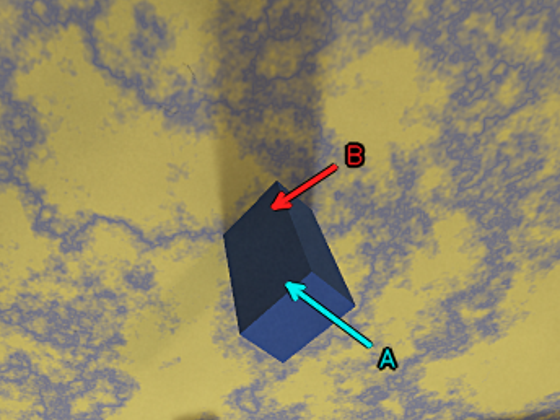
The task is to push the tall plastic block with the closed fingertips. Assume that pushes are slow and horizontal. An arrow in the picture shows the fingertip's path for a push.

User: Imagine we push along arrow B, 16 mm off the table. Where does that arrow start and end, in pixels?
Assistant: From [334, 167] to [274, 206]

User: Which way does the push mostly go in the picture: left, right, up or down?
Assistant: left

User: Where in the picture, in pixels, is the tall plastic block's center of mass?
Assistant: [279, 265]

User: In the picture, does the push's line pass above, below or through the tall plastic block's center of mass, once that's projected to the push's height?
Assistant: Above it

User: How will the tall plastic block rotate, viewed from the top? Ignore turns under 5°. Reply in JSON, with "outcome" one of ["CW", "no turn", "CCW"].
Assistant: {"outcome": "CCW"}
